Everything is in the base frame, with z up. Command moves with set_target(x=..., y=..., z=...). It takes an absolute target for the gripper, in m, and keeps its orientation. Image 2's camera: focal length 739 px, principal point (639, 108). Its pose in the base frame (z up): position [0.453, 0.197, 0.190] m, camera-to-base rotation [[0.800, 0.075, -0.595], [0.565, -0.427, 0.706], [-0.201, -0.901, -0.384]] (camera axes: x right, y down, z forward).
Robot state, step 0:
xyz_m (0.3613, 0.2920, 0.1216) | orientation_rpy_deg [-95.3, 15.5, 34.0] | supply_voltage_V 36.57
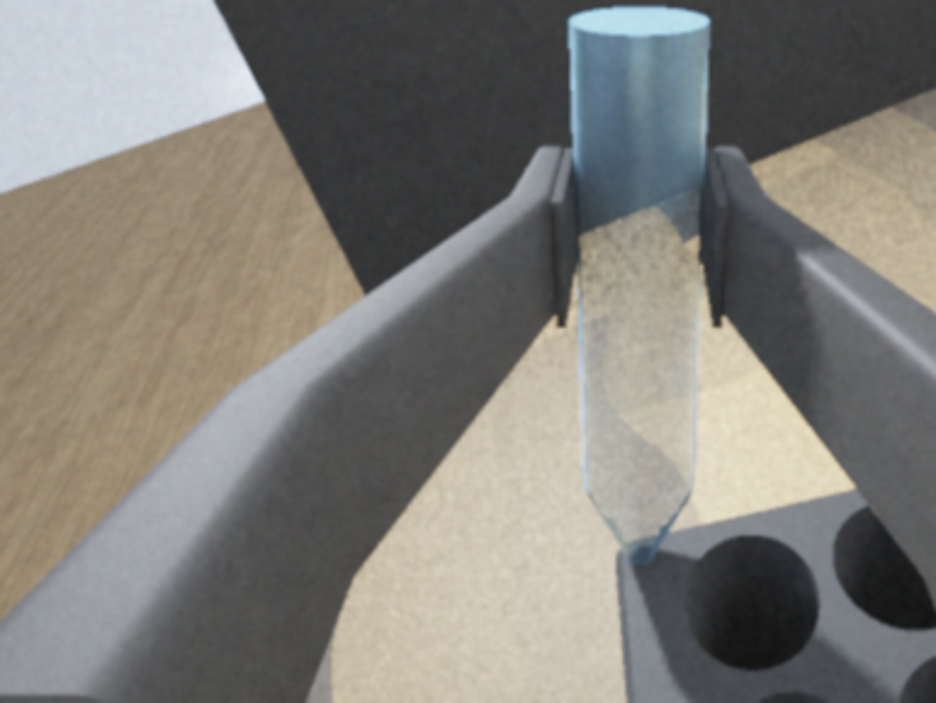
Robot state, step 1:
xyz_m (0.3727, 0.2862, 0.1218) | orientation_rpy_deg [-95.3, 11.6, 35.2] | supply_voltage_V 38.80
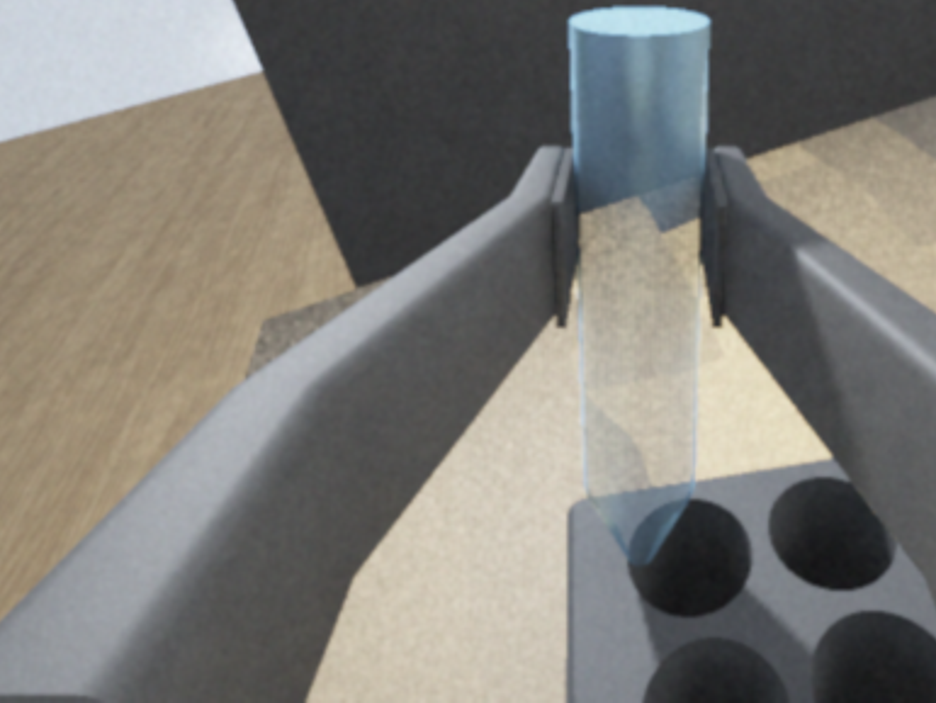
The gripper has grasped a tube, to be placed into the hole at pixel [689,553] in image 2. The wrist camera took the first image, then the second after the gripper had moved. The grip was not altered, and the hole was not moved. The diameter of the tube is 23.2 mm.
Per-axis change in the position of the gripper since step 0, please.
(0.0114, -0.0058, 0.0002)

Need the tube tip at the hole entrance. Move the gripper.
set_target(x=0.3817, y=0.2920, z=0.1203)

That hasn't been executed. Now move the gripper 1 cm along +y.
set_target(x=0.3727, y=0.2962, z=0.1218)
